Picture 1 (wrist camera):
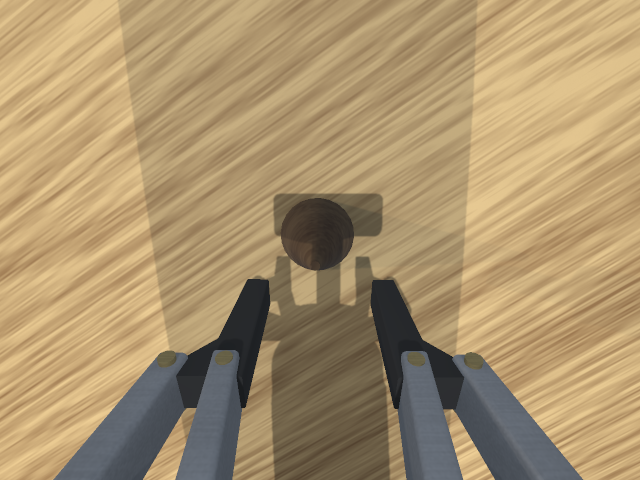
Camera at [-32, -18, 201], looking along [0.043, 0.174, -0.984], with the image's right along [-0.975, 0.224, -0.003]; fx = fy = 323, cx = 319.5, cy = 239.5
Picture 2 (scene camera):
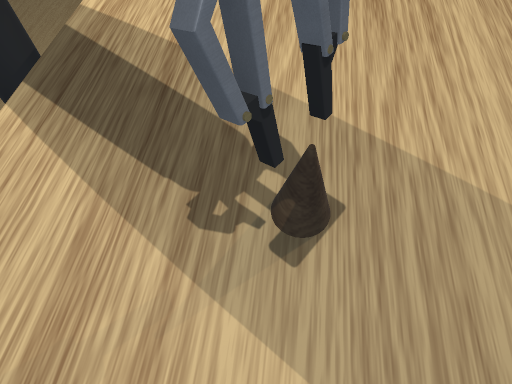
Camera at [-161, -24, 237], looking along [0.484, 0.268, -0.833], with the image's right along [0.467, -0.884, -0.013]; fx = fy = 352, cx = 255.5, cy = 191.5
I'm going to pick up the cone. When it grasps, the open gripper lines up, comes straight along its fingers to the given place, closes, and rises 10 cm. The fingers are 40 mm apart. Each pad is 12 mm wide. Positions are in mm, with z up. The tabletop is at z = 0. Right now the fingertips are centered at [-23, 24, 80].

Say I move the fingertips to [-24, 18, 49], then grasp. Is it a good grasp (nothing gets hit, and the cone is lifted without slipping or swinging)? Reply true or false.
true
